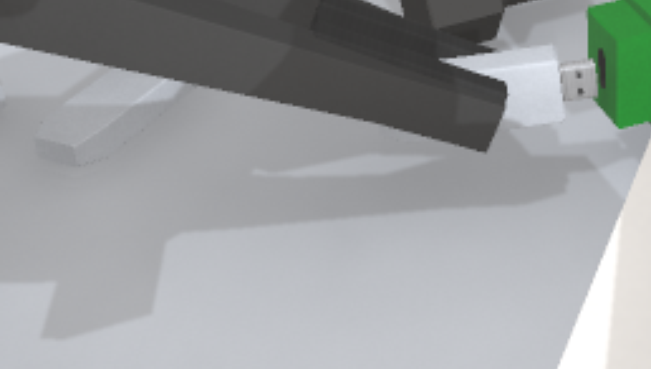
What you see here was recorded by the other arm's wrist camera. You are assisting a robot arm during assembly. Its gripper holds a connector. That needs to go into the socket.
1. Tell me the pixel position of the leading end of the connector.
[596, 77]

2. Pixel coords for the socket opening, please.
[601, 68]

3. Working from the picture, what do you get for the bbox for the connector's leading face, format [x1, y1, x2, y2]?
[593, 58, 598, 96]

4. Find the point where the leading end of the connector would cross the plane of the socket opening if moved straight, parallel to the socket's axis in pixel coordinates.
[606, 75]

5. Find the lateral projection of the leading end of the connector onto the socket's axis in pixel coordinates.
[592, 70]

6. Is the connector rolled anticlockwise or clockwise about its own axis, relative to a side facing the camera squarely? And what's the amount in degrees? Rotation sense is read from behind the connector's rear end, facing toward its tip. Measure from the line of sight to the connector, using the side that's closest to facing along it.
Hard to tell from this view: probably between 50° clockwise and 22° clockwise. A closer look or another angle would help.

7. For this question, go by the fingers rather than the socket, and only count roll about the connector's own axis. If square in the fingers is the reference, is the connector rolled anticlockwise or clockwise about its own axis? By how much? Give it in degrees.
Hard to tell from this view: probably between 11° clockwise and 17° anticlockwise. A closer look or another angle would help.

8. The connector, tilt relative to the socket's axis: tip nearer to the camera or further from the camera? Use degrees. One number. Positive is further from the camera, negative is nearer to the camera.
-18

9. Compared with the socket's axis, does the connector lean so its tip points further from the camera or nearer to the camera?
Nearer

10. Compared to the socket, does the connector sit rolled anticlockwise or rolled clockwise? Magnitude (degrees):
Unclear from this view: probably between 10° clockwise and 17° anticlockwise. A closer look or another angle would help.

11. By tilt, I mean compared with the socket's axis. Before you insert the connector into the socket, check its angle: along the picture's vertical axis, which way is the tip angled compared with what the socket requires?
Down

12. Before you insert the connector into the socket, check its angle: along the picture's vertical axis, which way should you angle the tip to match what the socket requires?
Up
